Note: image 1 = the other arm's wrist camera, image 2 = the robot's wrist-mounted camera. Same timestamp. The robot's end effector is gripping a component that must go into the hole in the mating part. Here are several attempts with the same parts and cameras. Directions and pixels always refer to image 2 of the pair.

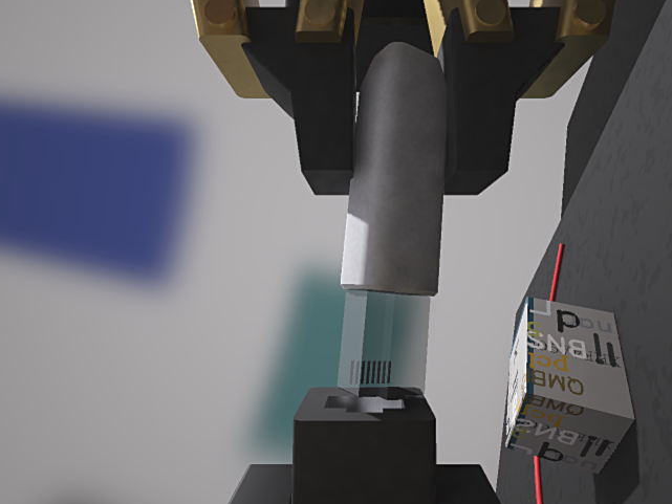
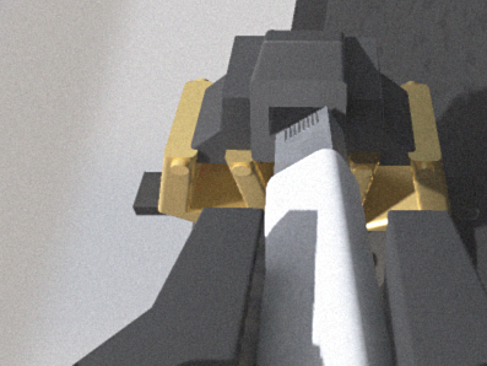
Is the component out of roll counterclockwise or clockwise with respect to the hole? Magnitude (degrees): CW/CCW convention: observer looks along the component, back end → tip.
30° counterclockwise

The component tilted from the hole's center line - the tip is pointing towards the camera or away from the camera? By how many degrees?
3° away

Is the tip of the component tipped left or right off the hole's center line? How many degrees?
5° left

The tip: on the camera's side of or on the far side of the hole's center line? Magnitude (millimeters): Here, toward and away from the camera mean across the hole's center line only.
0.9 mm to the far side

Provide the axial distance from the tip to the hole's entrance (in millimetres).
1.7

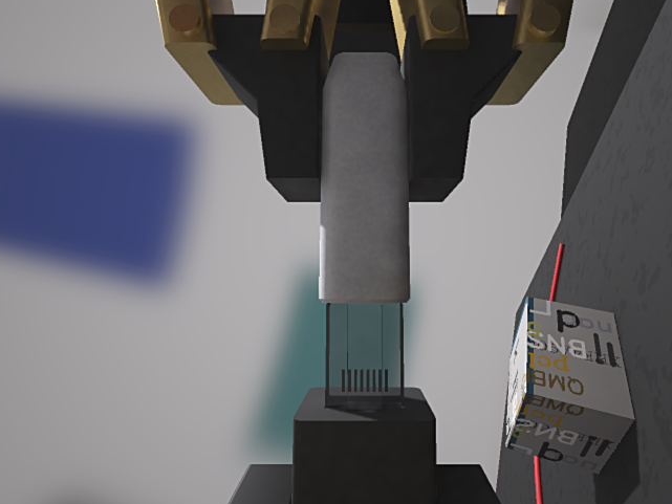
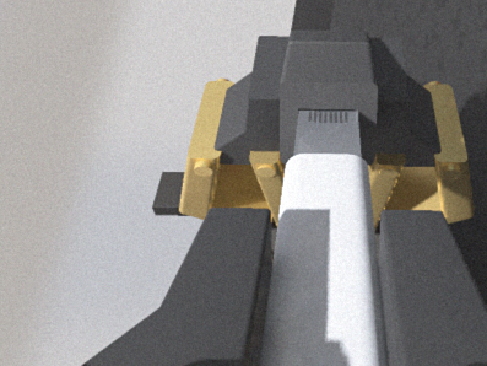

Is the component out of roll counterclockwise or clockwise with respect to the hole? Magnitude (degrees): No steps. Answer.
0°

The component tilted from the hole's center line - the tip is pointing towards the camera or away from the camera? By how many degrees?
0°

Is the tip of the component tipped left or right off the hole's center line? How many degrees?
0°

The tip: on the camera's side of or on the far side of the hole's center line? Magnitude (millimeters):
0.0 mm

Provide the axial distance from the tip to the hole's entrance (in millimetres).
0.1

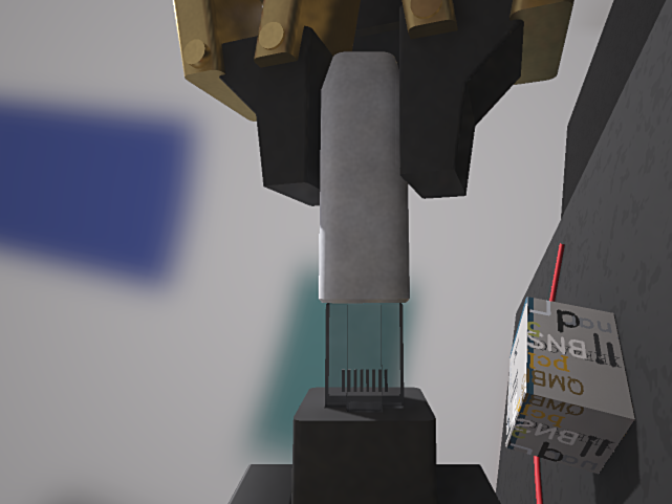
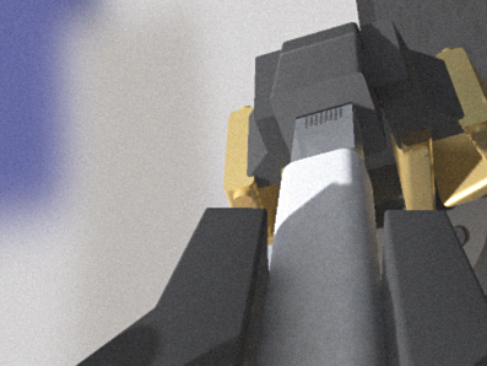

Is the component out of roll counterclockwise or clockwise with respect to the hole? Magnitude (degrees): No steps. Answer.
0°

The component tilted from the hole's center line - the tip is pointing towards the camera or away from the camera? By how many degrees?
0°

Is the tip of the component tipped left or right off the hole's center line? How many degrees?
0°

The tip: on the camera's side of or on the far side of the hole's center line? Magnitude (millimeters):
0.1 mm to the far side

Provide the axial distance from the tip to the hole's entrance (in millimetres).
0.2

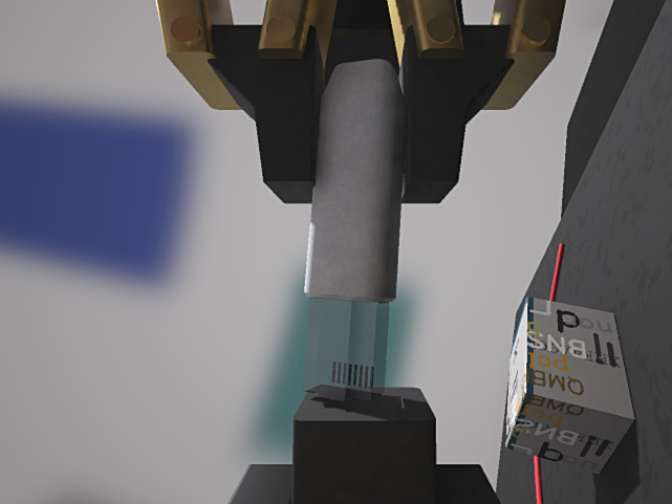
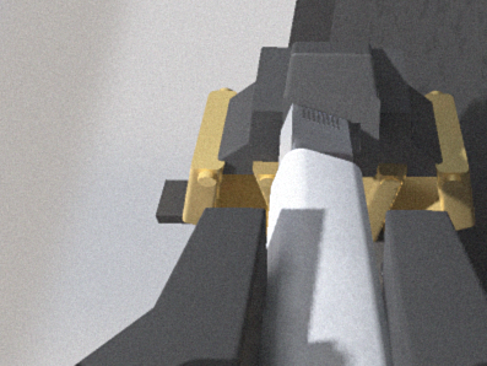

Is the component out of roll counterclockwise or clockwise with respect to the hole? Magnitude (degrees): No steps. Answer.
21° clockwise

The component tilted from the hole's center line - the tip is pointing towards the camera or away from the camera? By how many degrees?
0°

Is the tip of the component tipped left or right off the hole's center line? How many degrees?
4° left

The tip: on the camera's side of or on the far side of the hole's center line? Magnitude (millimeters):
3.1 mm to the camera's side

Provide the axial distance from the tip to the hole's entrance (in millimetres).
0.6
